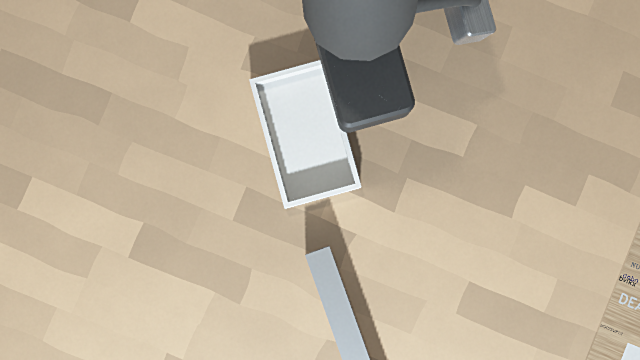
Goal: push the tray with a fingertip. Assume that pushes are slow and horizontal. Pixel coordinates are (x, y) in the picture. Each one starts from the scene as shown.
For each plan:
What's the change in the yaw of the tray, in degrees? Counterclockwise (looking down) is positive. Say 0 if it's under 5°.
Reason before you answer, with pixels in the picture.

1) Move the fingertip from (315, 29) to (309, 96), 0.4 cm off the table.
Center of mass: (305, 134)
The line of the push goes through the center of mass.
That leaves almost no lever to turn it.
Answer: 0

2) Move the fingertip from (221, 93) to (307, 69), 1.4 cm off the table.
Center of mass: (305, 134)
Looking along the push, its line passes 5.2 cm left of the center of mass.
Pushing on the left turns it clockwise.
Answer: -36

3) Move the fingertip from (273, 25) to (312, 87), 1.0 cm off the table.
Center of mass: (305, 134)
Looking along the push, its line passes 2.6 cm left of the center of mass.
Pushing on the left turns it clockwise.
Answer: -10

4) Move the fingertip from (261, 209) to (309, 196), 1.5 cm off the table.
Center of mass: (305, 134)
Looking along the push, its line passes 5.2 cm right of the center of mass.
Pushing on the right turns it counterclockwise.
Answer: 18

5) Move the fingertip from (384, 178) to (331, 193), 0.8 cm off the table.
Center of mass: (305, 134)
Looking along the push, its line passes 5.5 cm left of the center of mass.
Pushing on the left turns it clockwise.
Answer: -19
